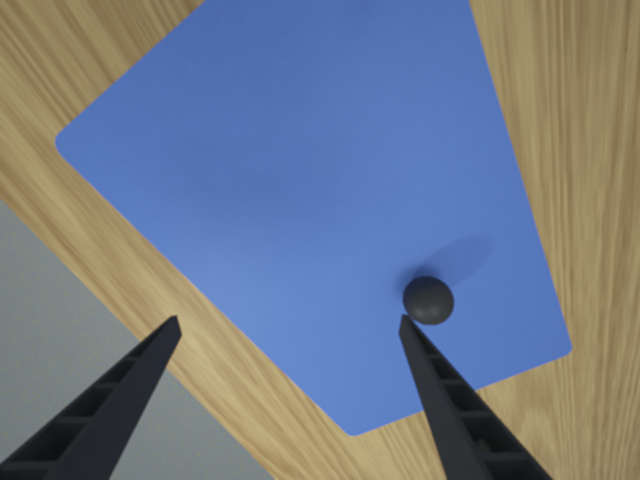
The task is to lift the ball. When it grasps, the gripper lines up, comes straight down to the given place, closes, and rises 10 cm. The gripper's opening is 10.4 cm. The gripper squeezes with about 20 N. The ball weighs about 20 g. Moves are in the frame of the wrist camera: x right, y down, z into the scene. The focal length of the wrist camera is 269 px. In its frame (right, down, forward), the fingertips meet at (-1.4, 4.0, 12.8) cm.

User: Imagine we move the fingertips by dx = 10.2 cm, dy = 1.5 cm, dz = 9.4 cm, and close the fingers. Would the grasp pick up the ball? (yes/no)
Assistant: yes

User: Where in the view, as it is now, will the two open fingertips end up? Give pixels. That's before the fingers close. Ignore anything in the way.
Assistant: (364, 307) and (489, 306)

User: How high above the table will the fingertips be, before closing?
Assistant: 2.5 cm

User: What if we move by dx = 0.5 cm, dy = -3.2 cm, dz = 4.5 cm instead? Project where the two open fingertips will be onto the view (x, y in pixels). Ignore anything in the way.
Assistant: (224, 252) and (387, 253)

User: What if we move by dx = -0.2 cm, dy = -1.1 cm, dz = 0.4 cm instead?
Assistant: (181, 299) and (394, 298)

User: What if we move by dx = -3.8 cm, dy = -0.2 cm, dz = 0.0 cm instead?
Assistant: (100, 320) and (321, 319)

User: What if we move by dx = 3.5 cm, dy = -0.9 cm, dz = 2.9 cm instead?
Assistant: (267, 294) and (444, 293)
